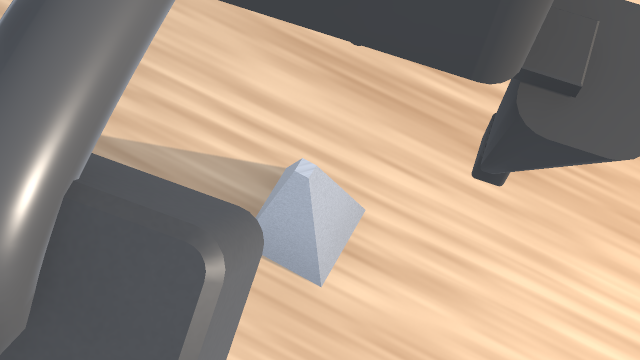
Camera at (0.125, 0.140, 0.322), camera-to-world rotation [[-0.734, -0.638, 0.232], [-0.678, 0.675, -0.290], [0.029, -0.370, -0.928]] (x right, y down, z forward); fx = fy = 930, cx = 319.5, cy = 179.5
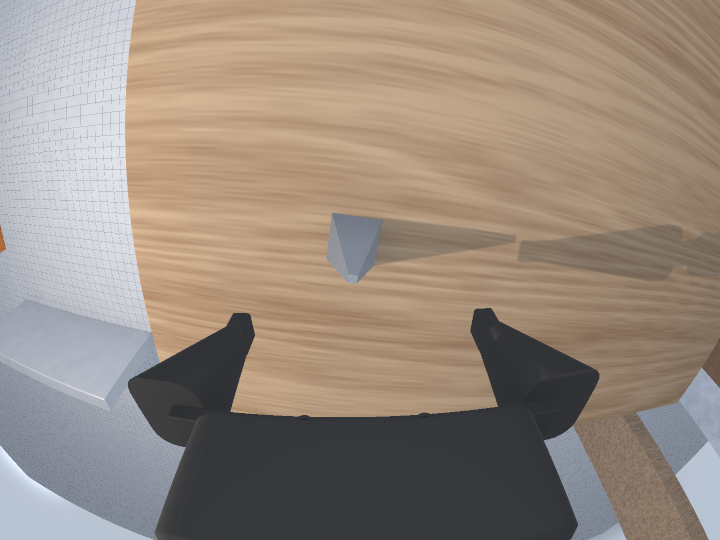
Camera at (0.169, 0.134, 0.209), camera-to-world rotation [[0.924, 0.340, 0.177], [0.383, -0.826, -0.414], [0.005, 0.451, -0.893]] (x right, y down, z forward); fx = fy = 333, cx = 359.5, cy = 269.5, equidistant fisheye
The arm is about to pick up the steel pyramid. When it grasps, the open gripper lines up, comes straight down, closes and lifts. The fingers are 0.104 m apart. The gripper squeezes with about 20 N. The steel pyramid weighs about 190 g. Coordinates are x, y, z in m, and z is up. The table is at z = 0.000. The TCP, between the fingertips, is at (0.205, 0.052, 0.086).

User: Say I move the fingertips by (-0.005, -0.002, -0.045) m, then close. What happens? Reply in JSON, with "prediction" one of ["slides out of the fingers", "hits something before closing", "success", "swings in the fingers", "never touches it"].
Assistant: {"prediction": "success"}

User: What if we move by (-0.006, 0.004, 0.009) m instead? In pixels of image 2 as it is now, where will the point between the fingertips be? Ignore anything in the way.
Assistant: (354, 326)

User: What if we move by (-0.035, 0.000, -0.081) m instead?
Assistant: (312, 235)

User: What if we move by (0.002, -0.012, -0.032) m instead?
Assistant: (356, 308)

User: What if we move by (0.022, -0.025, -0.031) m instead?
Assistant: (380, 337)
